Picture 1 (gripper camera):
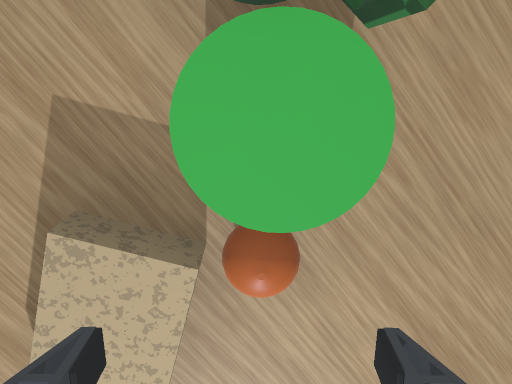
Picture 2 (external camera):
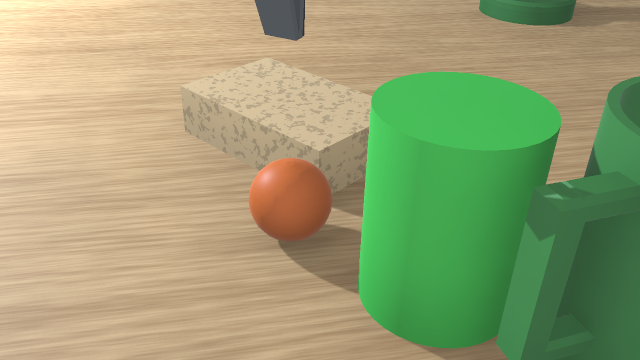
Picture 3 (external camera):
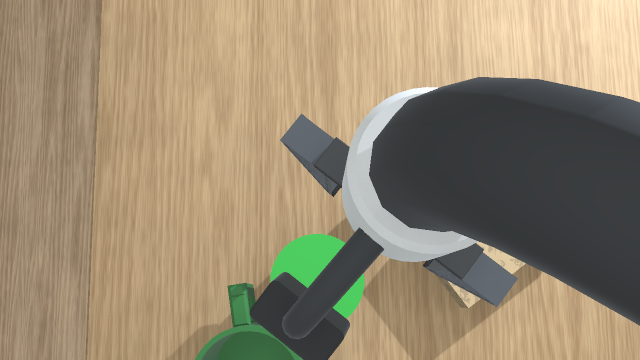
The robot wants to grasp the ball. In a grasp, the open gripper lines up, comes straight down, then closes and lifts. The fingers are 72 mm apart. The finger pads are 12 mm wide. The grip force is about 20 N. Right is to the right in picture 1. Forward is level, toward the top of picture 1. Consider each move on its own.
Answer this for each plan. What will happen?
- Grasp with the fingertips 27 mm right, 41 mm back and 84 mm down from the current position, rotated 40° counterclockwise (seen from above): The fingers miss it, and close on air.
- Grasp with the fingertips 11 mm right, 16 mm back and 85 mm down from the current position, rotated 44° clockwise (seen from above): It's held firmly, and lifts cleanly.
